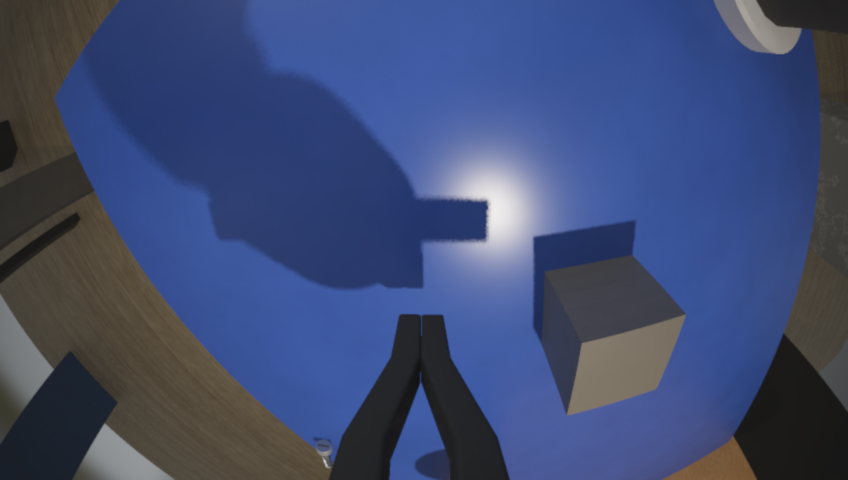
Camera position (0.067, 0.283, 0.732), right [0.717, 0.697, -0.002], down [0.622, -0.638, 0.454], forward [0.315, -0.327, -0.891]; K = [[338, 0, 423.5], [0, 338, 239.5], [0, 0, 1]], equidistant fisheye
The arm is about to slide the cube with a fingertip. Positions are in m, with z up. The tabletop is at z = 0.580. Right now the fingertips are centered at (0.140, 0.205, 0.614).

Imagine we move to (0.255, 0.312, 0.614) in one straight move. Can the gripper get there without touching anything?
No.

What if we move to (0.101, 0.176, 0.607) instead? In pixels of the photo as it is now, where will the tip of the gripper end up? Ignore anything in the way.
(321, 308)
